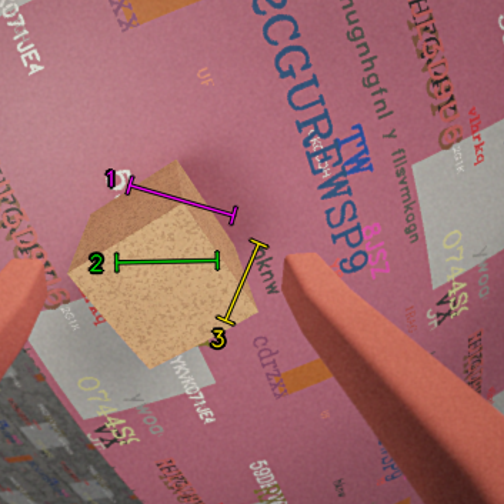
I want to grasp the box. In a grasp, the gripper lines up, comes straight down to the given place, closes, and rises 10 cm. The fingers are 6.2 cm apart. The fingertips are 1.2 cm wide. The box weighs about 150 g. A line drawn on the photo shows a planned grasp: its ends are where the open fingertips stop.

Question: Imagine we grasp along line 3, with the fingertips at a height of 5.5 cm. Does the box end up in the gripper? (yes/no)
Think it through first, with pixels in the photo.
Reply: Open fingertips: (225, 320) and (258, 243)
Way in: clear.
The fingers overlap it by 4.1 cm from their tips.
They meet a corner or a slope.
That's too steep for friction to hold.
Answer: no
